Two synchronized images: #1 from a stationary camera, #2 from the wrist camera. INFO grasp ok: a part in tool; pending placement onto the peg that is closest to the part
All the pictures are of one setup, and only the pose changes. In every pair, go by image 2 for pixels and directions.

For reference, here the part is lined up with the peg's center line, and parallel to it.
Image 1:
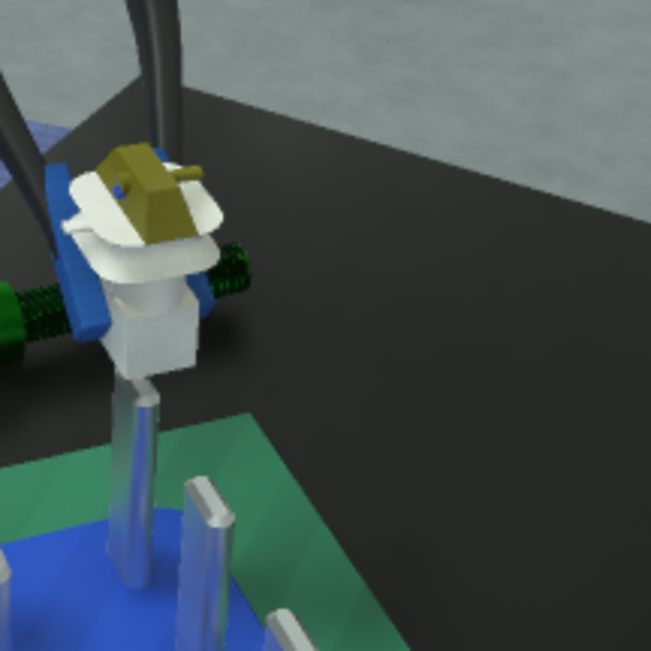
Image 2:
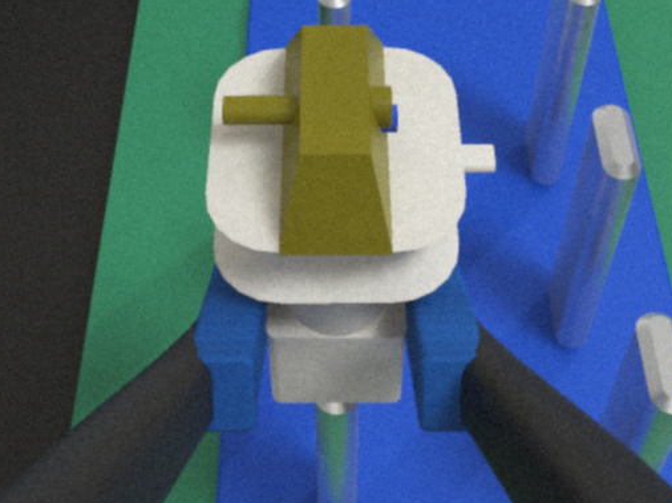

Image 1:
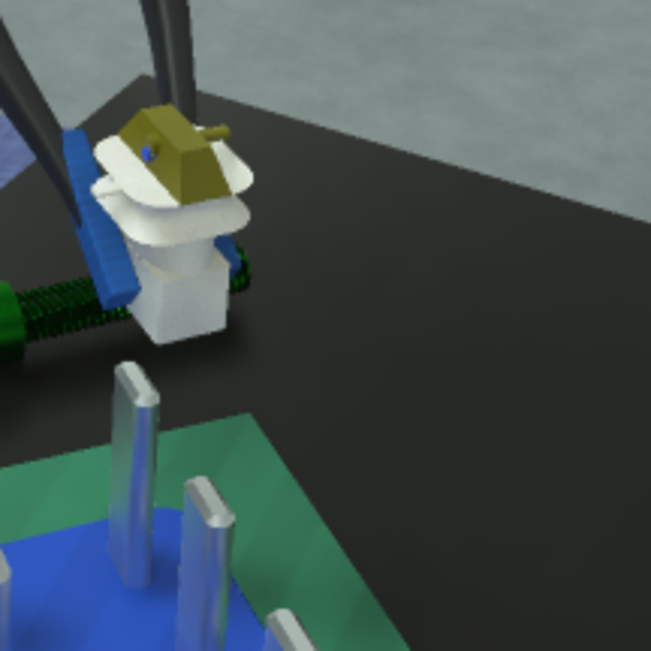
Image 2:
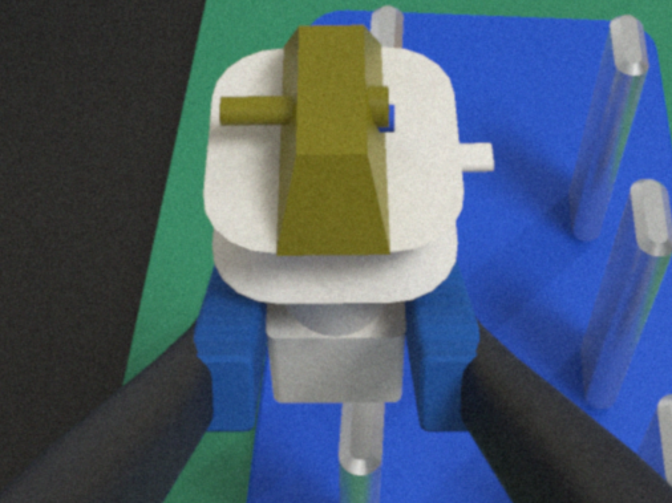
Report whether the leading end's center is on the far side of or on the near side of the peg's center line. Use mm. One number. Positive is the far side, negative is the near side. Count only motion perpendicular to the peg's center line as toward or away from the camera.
4
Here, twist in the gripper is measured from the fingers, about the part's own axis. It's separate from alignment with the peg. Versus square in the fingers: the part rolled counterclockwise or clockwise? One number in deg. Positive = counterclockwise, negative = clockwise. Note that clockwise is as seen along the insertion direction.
0
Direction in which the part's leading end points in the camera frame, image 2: [0.03, 0.63, 0.78]
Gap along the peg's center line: 23 mm
